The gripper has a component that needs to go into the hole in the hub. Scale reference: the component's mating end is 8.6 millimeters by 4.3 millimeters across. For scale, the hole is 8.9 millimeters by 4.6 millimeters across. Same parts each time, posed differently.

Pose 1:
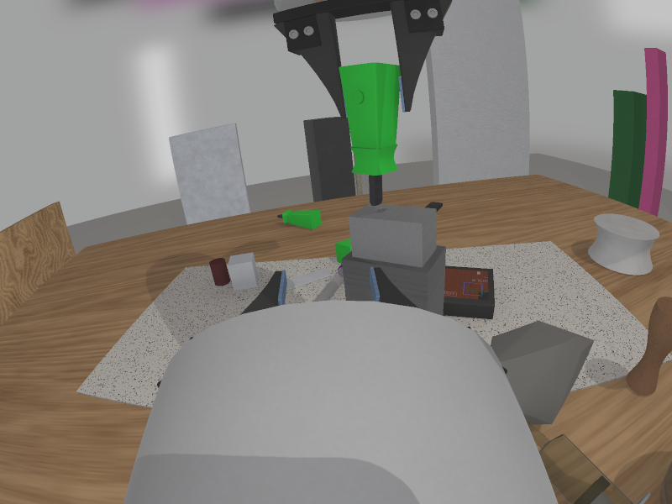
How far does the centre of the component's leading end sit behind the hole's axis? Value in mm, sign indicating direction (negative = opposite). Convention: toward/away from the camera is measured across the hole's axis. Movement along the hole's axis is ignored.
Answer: -5.6

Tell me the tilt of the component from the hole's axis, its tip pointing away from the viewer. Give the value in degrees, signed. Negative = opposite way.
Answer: 1

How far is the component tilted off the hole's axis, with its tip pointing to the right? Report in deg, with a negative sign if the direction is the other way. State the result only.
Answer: -2
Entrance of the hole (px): (381, 210)
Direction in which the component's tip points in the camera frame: [0.07, 0.90, 0.42]

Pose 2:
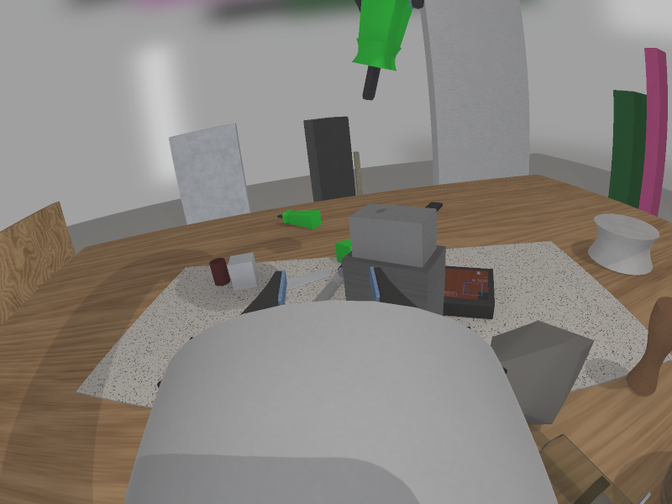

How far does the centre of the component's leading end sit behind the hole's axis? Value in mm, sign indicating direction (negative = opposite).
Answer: 5.5

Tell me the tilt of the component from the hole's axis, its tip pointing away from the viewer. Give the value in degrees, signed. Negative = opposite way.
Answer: 9

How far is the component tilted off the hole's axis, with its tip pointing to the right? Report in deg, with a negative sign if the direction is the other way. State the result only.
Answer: -17
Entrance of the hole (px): (381, 210)
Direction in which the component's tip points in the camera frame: [-0.17, 0.82, 0.54]

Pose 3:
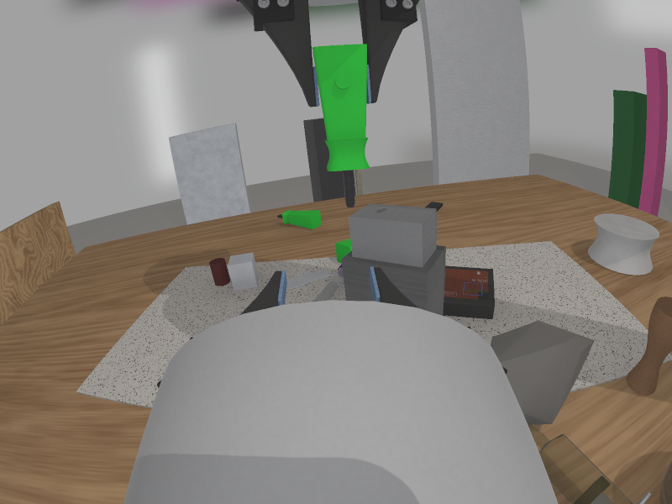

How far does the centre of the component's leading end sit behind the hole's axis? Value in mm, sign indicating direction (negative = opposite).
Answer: -26.8

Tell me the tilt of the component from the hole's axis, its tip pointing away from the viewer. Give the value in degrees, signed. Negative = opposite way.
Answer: -2

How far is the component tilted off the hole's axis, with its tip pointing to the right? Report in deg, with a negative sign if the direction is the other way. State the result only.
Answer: -2

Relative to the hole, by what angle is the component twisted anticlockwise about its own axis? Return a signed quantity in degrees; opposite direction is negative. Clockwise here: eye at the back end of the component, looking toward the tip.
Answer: 35
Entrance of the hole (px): (381, 210)
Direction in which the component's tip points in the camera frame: [0.08, 0.92, 0.37]
